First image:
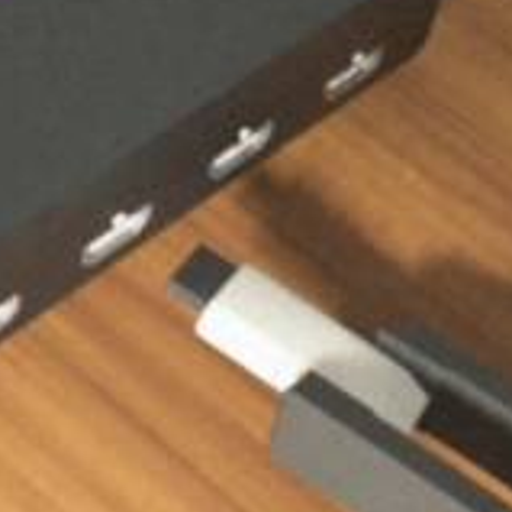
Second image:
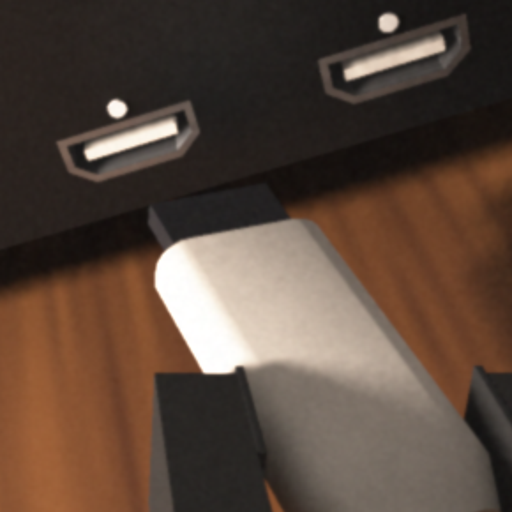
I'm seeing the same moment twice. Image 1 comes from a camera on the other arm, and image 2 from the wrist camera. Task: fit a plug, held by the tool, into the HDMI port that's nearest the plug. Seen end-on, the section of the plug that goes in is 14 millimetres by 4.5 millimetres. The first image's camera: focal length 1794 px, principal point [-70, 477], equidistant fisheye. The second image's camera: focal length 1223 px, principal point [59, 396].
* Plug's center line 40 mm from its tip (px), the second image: [368, 458]

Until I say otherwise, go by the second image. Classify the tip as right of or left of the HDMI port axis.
Right

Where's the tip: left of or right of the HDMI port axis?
Right
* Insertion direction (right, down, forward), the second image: [0.00, -0.68, 0.73]

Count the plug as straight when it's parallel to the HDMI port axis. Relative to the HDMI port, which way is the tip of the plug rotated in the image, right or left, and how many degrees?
Left, 17 degrees

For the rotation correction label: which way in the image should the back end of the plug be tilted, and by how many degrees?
Left, 17°
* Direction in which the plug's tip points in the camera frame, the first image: [-0.81, -0.57, 0.17]
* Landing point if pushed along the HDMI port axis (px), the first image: [143, 232]
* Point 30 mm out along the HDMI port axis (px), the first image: [231, 346]
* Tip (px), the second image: [205, 208]
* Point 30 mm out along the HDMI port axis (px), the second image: [143, 302]
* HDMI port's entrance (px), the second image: [131, 145]
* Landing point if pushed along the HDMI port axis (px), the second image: [198, 160]
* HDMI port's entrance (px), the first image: [116, 236]

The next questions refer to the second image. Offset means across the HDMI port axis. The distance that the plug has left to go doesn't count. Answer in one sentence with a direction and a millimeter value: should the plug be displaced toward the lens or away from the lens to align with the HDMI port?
It should be displaced 3.4 mm toward the lens.

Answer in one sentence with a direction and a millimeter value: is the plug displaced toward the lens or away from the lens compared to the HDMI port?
It is displaced 3.4 mm away from the lens.

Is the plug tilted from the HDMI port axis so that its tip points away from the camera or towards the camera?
Towards

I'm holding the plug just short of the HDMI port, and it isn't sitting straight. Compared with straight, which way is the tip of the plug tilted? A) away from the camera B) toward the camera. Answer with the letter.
B

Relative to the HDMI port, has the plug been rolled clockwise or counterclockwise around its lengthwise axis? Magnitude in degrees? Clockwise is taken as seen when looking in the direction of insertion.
Clockwise, 20 degrees

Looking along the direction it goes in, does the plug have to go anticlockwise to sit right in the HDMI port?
Yes
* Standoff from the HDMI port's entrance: 10.1 mm
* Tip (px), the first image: [180, 268]

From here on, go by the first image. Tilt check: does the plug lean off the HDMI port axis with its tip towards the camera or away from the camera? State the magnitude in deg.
Towards, 15 degrees

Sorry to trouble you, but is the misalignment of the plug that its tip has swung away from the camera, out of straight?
No
